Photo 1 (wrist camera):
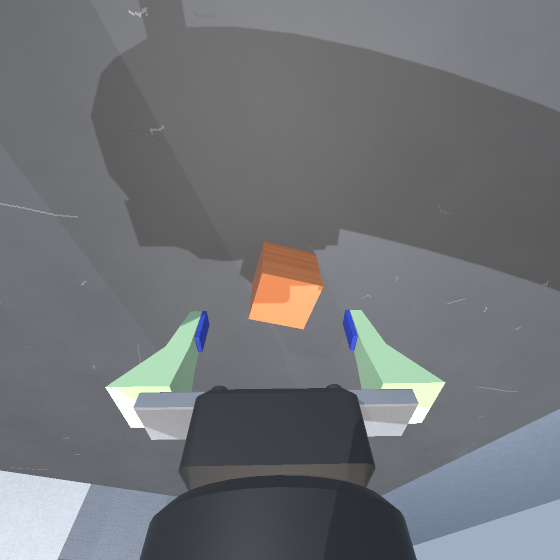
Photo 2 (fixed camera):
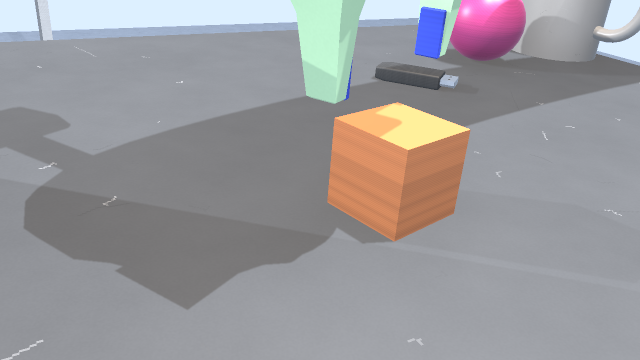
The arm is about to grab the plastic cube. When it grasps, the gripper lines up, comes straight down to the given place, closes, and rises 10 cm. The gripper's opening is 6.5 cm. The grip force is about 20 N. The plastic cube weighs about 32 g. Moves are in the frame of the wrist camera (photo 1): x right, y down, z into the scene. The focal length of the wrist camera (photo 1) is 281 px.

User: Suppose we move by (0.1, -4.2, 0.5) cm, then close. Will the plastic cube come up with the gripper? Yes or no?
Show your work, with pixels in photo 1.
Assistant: Open fingertips: (213, 232) and (344, 232)
Their height above the table: 2.1 cm
Way in: clear.
Between the pads: nothing. They close 1.2 cm to the side of it.
Answer: No
